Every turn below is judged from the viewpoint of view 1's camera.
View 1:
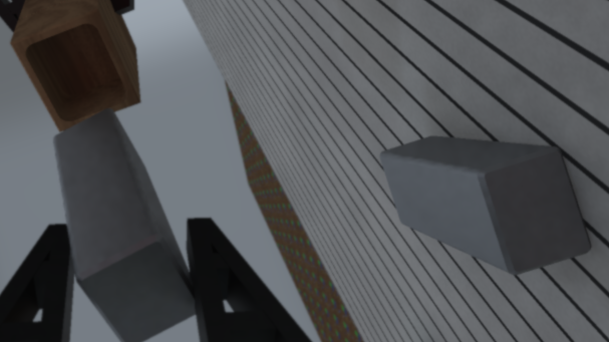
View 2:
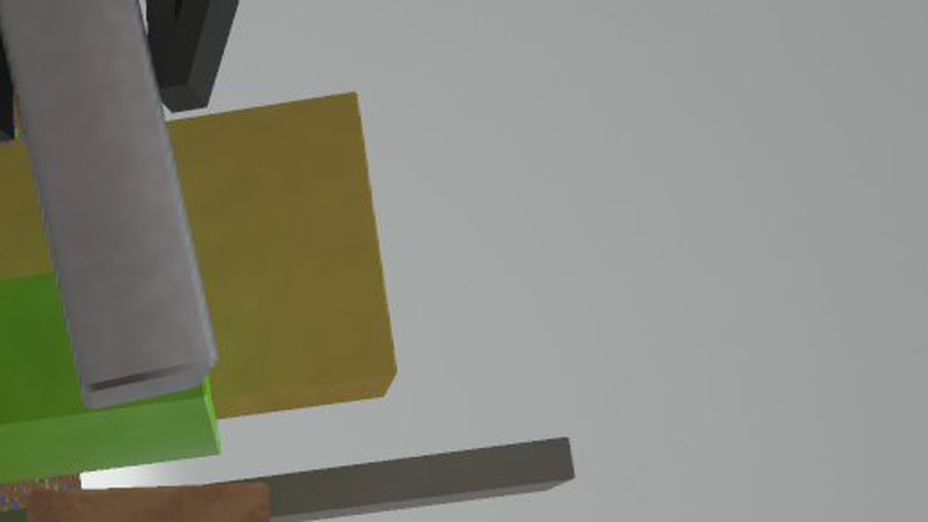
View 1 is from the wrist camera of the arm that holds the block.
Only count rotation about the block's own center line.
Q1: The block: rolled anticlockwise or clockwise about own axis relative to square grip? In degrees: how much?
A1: 23.9° anticlockwise
